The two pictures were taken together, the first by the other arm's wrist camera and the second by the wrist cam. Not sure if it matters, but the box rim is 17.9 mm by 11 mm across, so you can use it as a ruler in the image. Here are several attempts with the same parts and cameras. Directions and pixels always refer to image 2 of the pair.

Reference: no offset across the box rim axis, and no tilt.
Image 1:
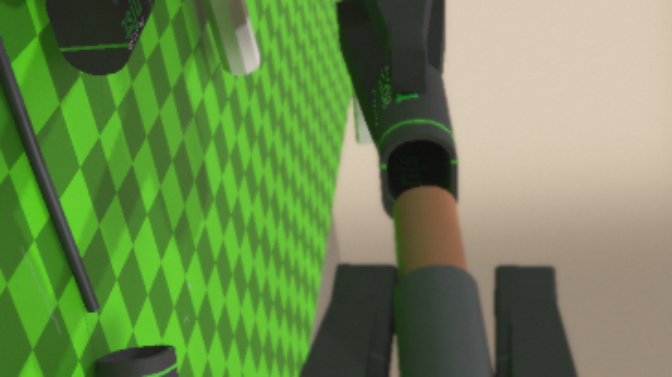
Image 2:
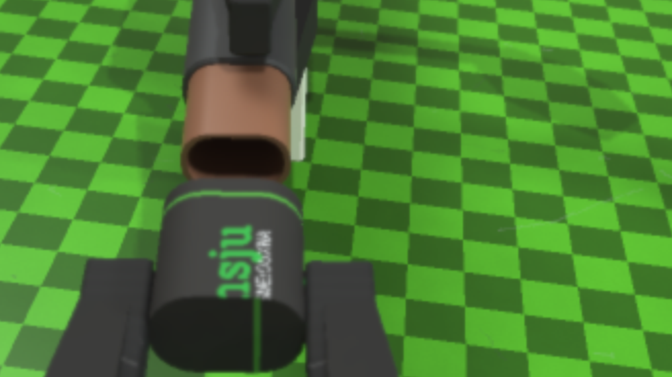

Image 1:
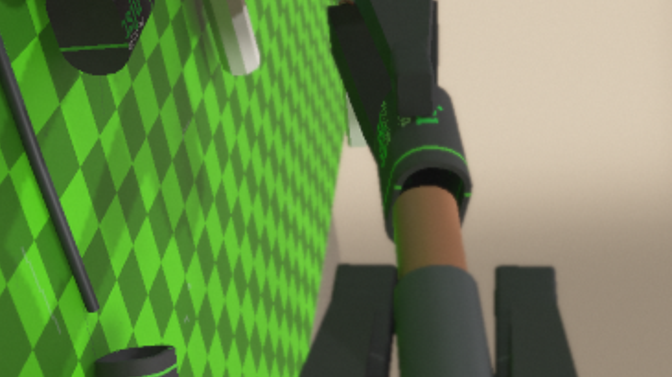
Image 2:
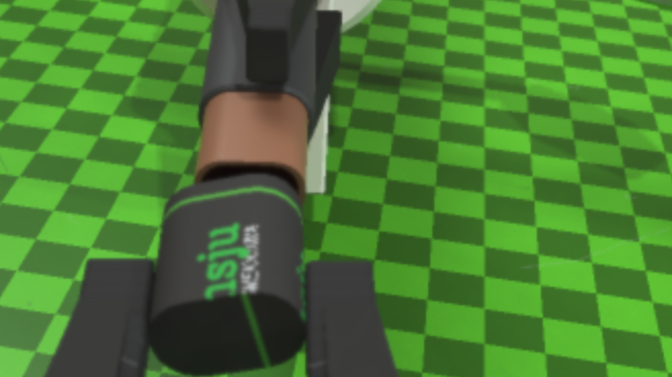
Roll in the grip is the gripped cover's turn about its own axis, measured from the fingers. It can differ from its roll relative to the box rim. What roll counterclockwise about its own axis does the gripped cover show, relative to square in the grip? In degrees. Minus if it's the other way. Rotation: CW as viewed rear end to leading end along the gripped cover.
+13.4
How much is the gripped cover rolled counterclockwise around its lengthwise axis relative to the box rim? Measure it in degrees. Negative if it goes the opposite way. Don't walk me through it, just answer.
+13.4
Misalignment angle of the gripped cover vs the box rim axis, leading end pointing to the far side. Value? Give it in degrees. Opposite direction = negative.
-1.7
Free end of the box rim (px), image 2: (249, 190)
